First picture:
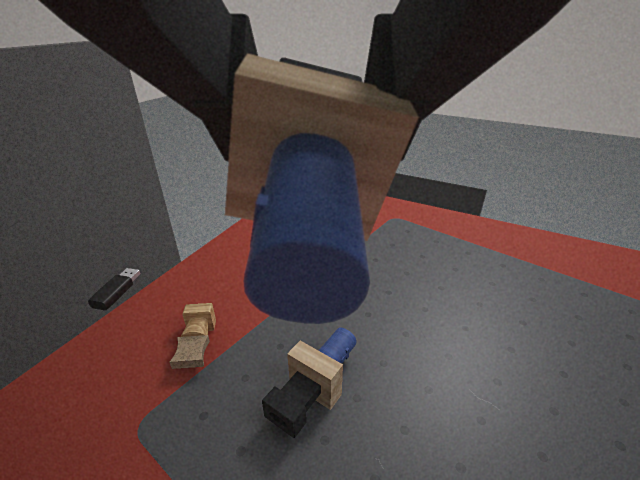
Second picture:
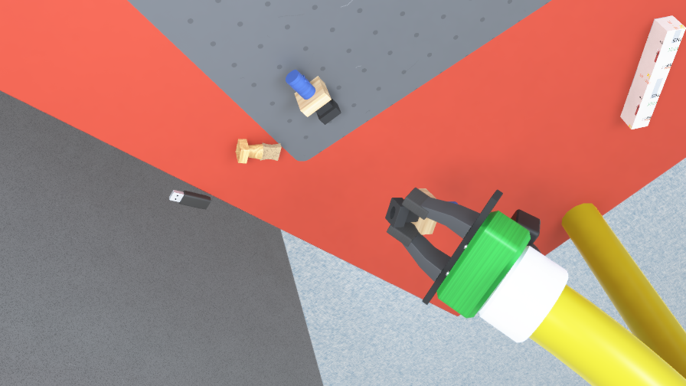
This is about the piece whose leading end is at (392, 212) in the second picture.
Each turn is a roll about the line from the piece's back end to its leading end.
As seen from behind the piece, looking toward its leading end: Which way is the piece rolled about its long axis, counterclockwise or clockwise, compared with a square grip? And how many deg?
clockwise, 13.2°
